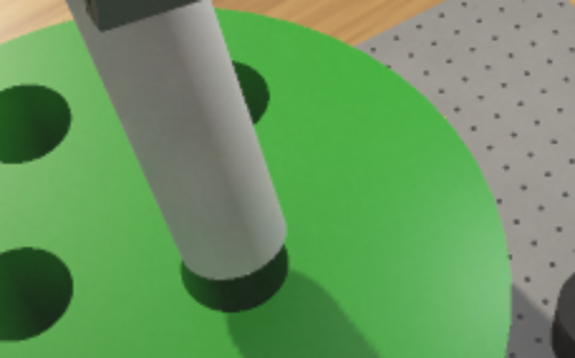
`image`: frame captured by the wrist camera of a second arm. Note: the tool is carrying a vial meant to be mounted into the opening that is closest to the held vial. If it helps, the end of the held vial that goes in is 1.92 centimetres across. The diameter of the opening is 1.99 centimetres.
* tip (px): [234, 241]
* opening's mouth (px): [234, 265]
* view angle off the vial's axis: 46 degrees
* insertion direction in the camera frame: [0.02, 0.48, 0.88]
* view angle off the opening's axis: 33 degrees
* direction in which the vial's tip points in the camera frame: [0.17, 0.62, 0.77]
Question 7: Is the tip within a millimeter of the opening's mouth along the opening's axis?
no
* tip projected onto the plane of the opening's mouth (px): [241, 268]
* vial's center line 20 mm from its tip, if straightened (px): [217, 174]
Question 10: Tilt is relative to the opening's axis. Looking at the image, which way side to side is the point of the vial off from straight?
Right
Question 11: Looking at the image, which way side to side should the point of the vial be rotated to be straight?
Left
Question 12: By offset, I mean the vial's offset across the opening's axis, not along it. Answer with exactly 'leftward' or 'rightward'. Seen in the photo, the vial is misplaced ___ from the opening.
rightward
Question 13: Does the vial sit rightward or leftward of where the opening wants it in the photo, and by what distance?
Rightward, 1 mm
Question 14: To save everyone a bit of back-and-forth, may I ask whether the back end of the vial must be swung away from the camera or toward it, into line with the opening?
Toward
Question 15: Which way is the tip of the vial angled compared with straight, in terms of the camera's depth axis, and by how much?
Toward the camera, 12°
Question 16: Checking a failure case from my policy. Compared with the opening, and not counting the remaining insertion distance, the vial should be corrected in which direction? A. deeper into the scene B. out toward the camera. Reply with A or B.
A
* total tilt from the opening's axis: 13 degrees
